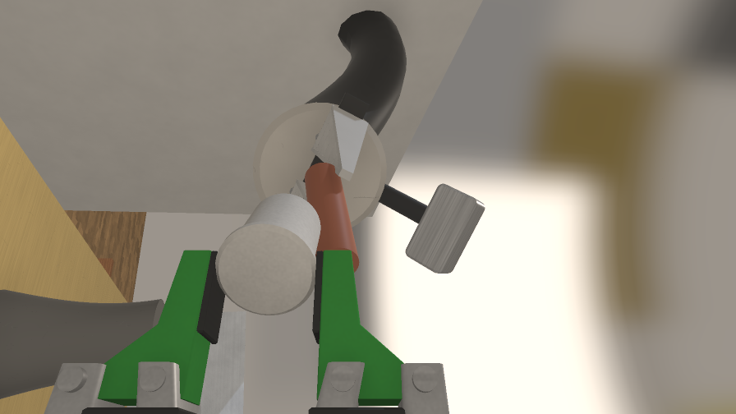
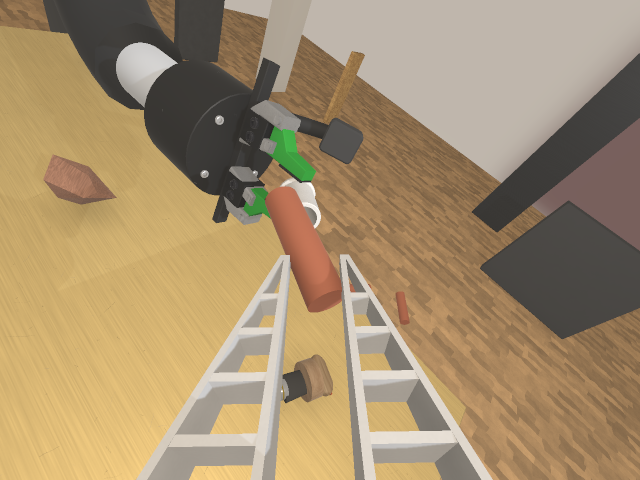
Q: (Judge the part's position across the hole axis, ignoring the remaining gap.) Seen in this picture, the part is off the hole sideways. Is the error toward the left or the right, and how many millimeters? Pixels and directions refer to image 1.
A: Toward the right, 17.2 mm
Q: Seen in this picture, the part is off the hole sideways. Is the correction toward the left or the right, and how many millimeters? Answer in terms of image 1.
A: Toward the left, 17.2 mm
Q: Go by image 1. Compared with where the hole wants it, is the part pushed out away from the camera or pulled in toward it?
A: Pushed out
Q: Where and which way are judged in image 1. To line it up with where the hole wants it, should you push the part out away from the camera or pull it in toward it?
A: Pull in
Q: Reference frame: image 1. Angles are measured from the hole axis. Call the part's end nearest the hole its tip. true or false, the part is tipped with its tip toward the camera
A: false
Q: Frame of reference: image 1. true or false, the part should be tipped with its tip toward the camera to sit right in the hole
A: true
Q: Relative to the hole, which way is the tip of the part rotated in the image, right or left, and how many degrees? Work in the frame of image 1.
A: Right, 13 degrees
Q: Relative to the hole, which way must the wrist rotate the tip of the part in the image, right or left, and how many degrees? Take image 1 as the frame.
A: Left, 13 degrees
